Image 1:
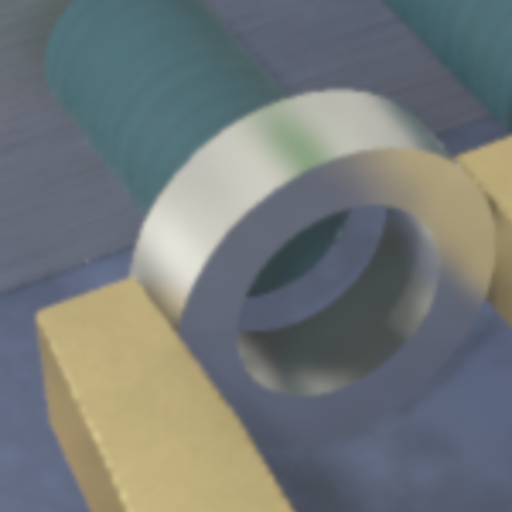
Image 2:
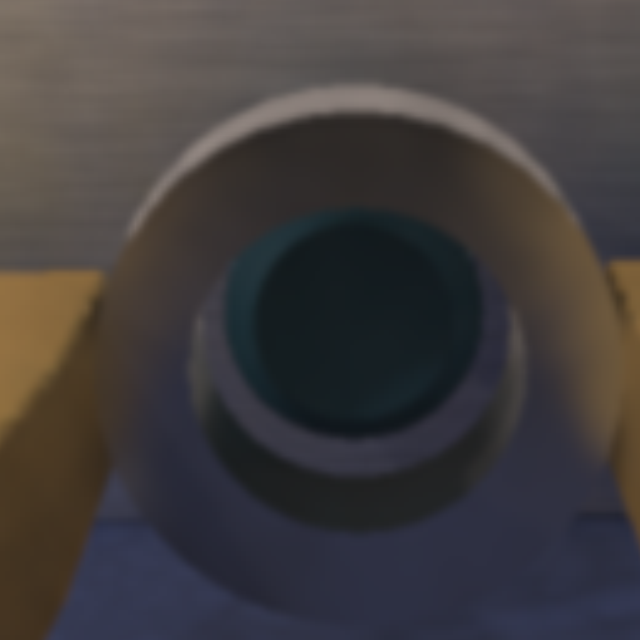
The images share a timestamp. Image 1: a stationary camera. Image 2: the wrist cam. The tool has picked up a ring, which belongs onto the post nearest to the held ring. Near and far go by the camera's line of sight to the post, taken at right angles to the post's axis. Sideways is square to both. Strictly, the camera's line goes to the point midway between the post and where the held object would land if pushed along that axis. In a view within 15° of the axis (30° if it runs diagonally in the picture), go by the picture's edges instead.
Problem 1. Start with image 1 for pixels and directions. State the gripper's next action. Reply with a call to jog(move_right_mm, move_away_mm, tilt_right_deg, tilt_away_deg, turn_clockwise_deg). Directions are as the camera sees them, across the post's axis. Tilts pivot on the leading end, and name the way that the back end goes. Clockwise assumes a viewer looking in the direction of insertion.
jog(-0.3, 0.1, 0, 0, 0)
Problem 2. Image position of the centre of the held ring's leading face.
(288, 239)
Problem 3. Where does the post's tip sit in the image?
(278, 231)
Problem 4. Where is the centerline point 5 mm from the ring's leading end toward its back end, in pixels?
(316, 273)
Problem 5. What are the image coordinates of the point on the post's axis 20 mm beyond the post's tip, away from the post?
(391, 370)
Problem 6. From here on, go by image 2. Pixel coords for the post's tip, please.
(353, 322)
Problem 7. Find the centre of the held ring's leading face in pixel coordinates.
(356, 326)
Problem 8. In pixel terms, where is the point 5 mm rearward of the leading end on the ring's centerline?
(356, 350)
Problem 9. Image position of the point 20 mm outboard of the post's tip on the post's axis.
(354, 429)
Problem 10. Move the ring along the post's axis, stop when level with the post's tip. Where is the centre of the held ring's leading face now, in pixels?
(356, 318)
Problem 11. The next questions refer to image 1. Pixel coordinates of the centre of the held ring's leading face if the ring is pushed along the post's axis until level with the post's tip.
(279, 228)
